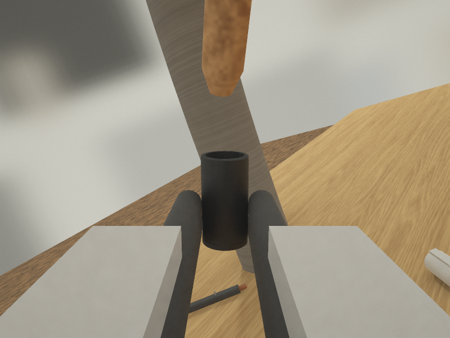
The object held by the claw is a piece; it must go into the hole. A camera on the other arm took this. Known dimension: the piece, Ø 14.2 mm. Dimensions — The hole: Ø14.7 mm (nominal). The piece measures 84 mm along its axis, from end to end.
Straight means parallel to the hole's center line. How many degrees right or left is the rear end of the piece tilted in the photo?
5° right.
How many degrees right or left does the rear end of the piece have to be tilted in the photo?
5° left.
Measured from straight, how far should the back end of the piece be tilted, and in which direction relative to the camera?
21°, away from the camera
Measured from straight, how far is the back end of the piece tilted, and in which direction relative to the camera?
21°, toward the camera
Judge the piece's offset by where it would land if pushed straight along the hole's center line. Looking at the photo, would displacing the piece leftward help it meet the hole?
No
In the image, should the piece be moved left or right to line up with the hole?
Right
